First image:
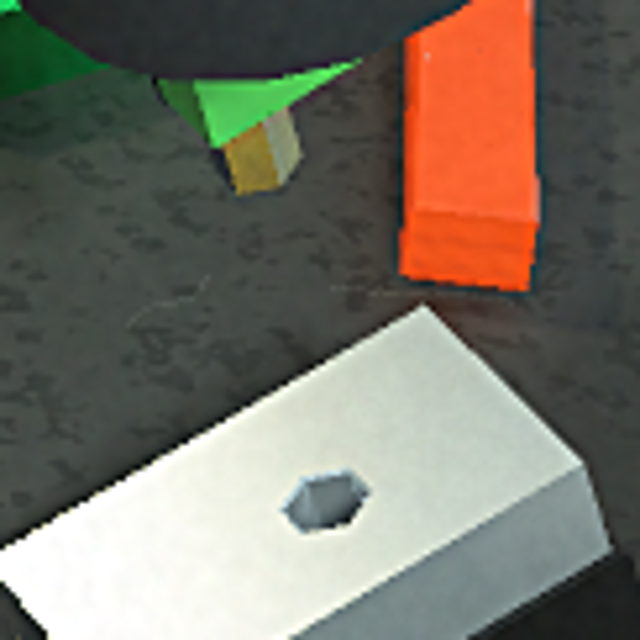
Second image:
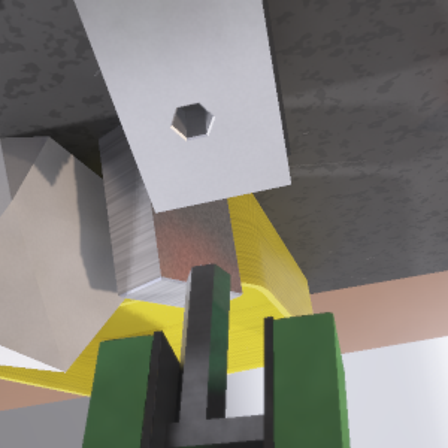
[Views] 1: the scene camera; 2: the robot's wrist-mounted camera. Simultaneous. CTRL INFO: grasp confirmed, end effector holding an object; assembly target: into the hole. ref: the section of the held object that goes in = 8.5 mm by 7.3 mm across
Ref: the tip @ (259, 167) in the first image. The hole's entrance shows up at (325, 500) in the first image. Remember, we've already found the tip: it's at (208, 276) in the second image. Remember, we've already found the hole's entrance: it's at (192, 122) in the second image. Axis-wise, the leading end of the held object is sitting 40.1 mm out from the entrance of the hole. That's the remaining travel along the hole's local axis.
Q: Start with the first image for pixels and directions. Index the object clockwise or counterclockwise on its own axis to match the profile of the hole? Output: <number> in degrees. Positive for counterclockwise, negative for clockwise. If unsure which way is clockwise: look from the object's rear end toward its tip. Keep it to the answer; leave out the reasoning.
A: -2.6
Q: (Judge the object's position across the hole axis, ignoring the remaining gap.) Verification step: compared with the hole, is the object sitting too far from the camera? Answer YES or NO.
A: YES
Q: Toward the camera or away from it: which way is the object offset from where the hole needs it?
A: Away
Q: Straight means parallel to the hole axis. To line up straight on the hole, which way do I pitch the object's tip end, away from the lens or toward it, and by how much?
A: Toward the lens, 6.0°
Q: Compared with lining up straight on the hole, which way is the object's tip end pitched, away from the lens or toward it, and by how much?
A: Away from the lens, 6.0°
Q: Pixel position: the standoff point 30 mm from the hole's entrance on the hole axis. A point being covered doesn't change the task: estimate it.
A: (243, 274)
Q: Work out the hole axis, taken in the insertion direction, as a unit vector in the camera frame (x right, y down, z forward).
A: [0.25, 0.65, 0.71]
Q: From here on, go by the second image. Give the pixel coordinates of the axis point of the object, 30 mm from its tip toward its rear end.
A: (199, 417)
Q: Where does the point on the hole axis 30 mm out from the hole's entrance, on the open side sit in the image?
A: (199, 218)
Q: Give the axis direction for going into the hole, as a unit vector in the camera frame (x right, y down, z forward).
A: [-0.07, -0.81, 0.59]
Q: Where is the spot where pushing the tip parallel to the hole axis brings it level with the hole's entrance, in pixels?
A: (197, 141)
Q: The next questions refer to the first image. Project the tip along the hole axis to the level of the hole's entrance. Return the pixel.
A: (368, 475)
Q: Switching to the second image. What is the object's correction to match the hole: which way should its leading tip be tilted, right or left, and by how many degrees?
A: Left, 6.2 degrees
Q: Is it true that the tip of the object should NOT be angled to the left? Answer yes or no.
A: no
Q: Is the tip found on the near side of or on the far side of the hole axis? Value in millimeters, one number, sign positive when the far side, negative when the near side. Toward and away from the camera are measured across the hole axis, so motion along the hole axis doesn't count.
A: 5.1
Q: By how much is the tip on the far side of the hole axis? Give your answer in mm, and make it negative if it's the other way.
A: 5.1
